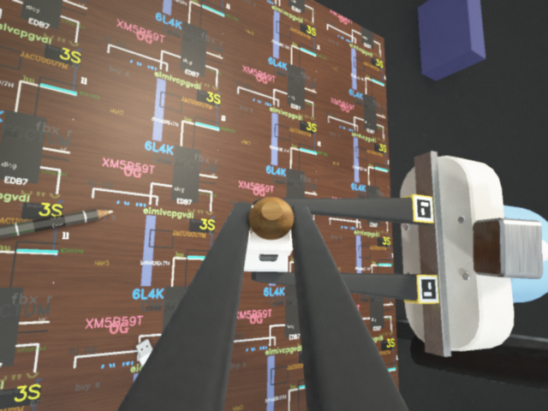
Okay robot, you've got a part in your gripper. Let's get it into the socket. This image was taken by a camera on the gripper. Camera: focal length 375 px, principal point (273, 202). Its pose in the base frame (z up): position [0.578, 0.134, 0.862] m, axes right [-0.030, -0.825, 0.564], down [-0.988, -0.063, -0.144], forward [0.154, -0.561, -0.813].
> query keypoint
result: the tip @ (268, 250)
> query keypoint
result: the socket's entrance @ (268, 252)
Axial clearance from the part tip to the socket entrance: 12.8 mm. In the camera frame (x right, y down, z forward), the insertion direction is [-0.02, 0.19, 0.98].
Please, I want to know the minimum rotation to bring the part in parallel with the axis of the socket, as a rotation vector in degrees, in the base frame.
[0, -4, 2]
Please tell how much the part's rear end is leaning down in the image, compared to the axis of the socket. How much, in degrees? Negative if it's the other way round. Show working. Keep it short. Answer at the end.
Tip at (268, 250)
50 mm back along its center line: (270, 228)
If it were straight, that would be at (269, 240)
The difference has a component of 12.4 px up in the image
At about 3.13 px/mm, that's 12.4 / 3.13 = 4.0 mm
Its rear end leans asin(4.0 / 50) = 5° that way, so its tip points down in the image
So: -5
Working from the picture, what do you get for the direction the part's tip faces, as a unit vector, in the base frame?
[-0.11, -0.54, -0.84]
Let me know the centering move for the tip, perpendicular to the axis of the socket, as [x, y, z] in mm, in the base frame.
[-0.1, 0.0, 0.0]
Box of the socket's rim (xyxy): [258, 242, 278, 261]
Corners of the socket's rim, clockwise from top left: (259, 242), (278, 242), (277, 261), (258, 261)
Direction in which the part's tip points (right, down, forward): [-0.02, 0.26, 0.96]
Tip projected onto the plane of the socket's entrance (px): (268, 251)
